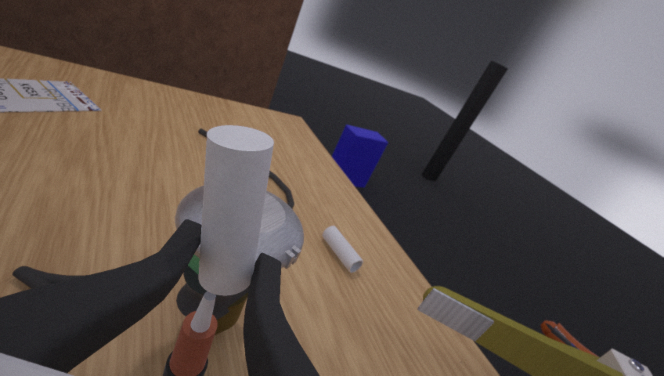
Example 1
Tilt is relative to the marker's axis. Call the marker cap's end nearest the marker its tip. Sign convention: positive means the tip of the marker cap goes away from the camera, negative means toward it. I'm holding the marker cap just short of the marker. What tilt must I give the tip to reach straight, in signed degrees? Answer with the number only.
2

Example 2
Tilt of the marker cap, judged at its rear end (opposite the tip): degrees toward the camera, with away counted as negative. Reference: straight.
-2°

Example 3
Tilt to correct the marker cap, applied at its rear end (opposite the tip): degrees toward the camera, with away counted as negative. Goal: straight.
2°

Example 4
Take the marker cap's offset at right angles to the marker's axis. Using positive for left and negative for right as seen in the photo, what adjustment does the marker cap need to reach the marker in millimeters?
+2.1 mm

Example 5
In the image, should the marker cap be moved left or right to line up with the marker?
Left

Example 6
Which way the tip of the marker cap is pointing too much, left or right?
It points too much to the right.

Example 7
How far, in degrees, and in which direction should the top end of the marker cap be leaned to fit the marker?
10° to the right

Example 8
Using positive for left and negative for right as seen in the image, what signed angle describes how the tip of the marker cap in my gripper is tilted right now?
-10°

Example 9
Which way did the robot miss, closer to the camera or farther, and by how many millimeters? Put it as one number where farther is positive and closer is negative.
+1.2 mm

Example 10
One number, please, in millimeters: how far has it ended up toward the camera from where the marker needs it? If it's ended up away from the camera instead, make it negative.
-1.2 mm

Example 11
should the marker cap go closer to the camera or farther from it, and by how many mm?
closer to the camera, 1.2 mm
